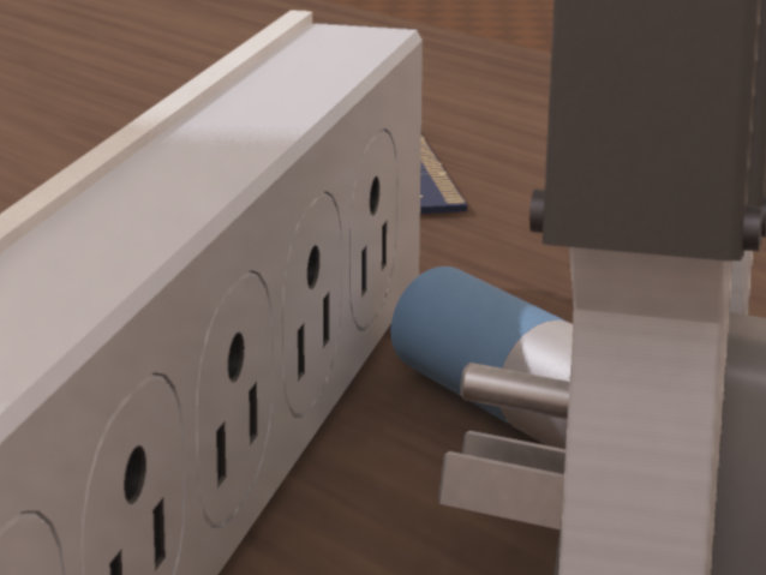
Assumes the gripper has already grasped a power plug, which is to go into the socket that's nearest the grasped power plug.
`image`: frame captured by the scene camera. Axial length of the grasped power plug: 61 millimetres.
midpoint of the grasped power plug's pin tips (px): (457, 426)
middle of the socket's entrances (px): (236, 398)
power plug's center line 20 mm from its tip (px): (618, 457)
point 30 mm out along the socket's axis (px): (461, 429)
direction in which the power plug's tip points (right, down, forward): [-0.93, -0.14, 0.33]
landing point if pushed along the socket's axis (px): (236, 395)
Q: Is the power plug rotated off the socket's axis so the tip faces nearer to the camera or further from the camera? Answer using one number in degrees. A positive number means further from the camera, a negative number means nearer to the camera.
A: -1
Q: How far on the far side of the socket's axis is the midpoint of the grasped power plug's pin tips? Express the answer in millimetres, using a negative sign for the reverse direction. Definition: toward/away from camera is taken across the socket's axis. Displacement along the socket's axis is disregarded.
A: -0.2
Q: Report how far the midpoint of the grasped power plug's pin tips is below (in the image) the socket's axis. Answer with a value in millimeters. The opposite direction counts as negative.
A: -0.4
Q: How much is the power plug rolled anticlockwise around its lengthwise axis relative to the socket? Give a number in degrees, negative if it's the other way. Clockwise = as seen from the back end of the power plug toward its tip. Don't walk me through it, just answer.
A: -14
